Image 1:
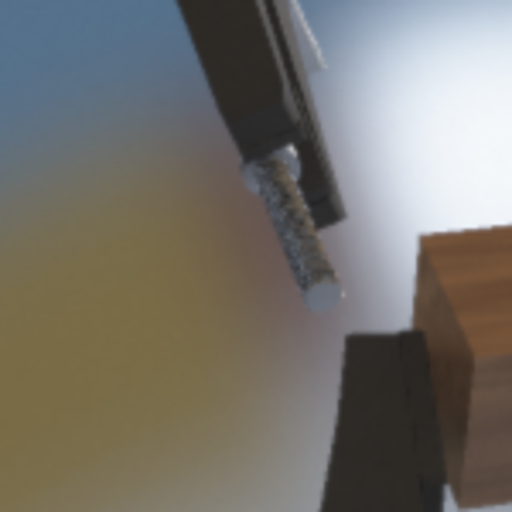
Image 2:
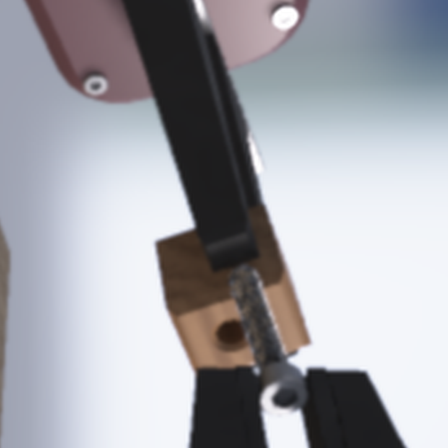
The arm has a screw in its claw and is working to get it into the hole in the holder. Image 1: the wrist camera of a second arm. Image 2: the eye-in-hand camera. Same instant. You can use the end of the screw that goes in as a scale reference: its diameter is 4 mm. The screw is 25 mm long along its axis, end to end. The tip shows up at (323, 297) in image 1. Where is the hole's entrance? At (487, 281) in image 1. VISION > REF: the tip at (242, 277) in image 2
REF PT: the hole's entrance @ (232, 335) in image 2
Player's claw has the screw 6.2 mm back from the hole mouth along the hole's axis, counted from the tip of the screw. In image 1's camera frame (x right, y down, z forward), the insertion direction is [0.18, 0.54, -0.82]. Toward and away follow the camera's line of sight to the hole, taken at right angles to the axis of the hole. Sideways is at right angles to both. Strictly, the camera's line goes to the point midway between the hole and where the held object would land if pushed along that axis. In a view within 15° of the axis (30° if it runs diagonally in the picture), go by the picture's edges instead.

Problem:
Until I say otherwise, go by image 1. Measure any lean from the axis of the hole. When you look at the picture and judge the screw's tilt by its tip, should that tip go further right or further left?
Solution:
The tip should go further left.
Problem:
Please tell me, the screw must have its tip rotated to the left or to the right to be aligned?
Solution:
To the left.
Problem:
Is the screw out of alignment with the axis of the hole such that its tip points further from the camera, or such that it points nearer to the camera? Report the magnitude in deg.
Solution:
3° nearer
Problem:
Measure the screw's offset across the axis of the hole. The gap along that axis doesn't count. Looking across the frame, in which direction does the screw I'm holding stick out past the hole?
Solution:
To the left.
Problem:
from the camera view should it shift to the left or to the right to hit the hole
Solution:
to the right
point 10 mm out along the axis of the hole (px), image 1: (456, 217)
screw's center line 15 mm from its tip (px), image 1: (287, 210)
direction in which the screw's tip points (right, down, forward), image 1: [0.19, 0.49, -0.85]
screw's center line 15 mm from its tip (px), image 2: (266, 345)
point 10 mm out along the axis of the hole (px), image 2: (243, 380)
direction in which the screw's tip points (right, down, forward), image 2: [-0.08, -0.52, 0.85]
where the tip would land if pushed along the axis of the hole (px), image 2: (235, 250)
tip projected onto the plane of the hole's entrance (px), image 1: (339, 339)
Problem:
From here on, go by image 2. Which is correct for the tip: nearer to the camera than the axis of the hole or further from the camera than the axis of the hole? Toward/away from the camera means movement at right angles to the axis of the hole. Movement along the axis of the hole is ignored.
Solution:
nearer
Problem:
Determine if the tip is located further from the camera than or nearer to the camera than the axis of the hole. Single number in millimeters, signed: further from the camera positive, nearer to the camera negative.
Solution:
-14.5
